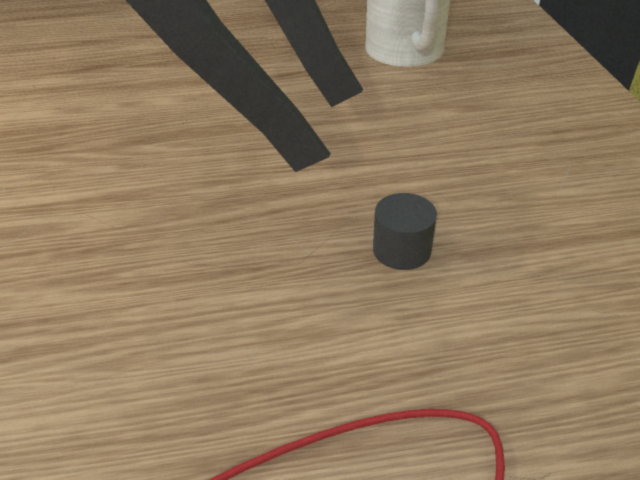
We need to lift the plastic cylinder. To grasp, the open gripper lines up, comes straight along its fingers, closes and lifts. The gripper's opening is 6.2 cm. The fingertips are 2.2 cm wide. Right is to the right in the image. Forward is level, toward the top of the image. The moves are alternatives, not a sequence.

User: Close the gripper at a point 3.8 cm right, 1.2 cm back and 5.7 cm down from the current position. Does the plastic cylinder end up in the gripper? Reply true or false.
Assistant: true

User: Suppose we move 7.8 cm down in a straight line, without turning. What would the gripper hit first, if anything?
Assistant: The table

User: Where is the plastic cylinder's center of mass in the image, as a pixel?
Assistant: (403, 231)

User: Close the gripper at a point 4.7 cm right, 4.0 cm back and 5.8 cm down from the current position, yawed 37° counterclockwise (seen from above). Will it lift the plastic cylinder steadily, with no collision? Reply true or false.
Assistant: false

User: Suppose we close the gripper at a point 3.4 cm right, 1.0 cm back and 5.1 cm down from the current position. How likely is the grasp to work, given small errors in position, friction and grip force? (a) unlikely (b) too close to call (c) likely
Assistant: b

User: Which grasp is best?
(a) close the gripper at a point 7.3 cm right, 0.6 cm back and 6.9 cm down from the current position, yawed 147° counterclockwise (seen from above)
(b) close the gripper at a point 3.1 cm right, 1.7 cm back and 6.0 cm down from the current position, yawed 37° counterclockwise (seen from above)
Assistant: (b)

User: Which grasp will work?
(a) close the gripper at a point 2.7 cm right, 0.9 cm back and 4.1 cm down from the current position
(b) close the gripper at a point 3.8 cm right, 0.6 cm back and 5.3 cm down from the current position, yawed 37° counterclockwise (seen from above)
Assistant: (b)

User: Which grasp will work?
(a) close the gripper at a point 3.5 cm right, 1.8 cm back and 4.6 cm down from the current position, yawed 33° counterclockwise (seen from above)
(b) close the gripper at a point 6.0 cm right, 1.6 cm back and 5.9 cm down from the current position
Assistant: (b)

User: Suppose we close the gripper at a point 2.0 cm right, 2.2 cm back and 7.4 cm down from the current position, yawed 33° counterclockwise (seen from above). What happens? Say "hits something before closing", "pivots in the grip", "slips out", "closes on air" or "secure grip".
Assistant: hits something before closing

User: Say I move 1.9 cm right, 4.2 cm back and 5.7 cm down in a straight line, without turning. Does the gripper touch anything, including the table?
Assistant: Yes
